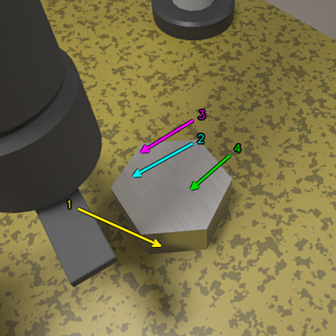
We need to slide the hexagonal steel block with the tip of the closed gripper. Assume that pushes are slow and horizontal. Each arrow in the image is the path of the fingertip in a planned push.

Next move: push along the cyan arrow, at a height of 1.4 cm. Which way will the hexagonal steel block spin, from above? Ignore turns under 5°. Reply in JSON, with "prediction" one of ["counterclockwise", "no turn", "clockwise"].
{"prediction": "counterclockwise"}
